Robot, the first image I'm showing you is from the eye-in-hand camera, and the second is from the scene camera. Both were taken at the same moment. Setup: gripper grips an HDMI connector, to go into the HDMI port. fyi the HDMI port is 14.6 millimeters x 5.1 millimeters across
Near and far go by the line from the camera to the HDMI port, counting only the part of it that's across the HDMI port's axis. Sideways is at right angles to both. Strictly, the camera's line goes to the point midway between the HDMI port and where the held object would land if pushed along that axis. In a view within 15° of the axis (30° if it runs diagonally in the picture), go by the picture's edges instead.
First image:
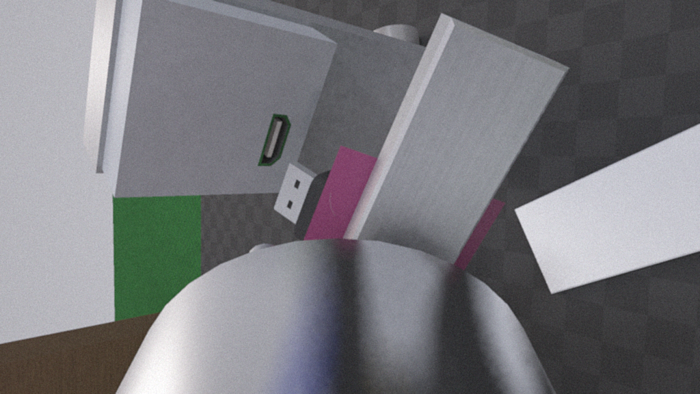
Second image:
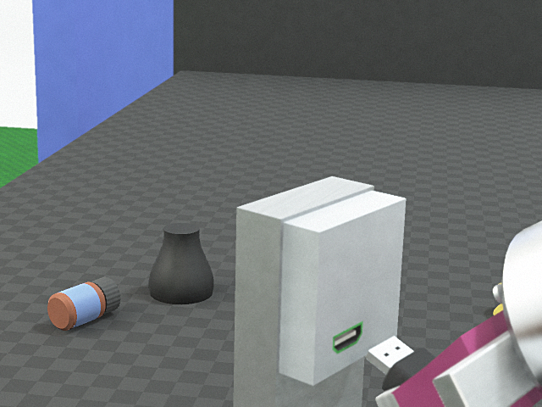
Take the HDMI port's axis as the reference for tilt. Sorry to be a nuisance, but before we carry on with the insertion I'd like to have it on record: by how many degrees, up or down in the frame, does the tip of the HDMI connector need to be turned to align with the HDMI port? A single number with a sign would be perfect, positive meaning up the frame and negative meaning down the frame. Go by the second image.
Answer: -18.6°

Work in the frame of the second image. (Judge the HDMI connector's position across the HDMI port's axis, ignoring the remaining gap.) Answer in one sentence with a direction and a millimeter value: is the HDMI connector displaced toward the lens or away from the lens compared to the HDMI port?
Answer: It is displaced 5.8 mm toward the lens.

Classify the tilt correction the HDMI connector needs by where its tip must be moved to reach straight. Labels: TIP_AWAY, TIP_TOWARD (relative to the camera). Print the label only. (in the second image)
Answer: TIP_AWAY

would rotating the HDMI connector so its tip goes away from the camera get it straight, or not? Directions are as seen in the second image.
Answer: yes

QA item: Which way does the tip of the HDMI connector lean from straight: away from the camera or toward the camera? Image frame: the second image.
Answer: The tip leans 10.3° toward the camera.
